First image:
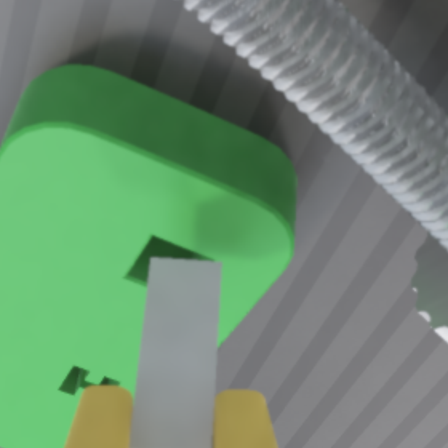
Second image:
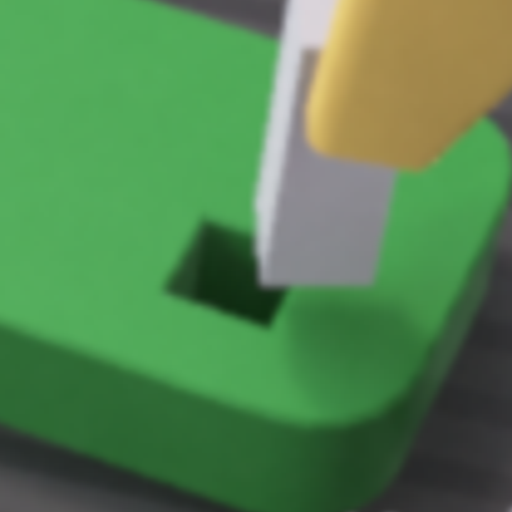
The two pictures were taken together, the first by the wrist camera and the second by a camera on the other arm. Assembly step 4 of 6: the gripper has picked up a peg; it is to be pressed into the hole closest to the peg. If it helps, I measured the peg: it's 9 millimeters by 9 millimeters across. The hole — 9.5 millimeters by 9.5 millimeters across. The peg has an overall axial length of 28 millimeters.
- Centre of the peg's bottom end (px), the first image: [185, 282]
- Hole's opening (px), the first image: [169, 269]
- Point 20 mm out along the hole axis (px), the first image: [150, 386]
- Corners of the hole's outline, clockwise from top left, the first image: [152, 236], [214, 262], [186, 300], [125, 277]
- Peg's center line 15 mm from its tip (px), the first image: [177, 377]
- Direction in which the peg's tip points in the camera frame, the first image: [0.05, -0.81, 0.59]
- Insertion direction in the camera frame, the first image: [0.09, -0.79, 0.60]
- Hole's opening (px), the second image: [238, 270]
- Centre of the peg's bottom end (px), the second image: [314, 243]
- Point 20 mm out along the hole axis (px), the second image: [268, 101]
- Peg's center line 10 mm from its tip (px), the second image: [329, 162]
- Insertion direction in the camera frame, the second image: [0.04, 0.57, 0.82]
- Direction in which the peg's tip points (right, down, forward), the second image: [0.06, 0.53, 0.84]
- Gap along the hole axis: 6.8 mm
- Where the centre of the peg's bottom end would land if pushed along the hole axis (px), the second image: [302, 298]
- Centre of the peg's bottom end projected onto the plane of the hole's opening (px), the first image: [191, 245]

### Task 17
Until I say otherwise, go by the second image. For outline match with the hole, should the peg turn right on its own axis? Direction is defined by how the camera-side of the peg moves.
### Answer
No

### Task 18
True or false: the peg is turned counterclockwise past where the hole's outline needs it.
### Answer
True

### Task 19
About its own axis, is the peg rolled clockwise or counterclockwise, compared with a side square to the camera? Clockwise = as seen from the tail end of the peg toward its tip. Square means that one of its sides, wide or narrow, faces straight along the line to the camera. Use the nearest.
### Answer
Counterclockwise

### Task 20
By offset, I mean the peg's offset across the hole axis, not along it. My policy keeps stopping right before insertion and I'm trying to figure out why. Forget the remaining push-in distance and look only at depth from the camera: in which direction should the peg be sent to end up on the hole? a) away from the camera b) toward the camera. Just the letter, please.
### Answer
a

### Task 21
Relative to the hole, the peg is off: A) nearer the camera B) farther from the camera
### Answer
A

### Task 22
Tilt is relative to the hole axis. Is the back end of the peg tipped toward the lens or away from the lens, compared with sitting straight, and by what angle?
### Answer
Toward the lens, 3°

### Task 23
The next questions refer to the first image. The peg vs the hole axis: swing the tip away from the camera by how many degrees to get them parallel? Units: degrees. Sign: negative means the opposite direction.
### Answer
+1
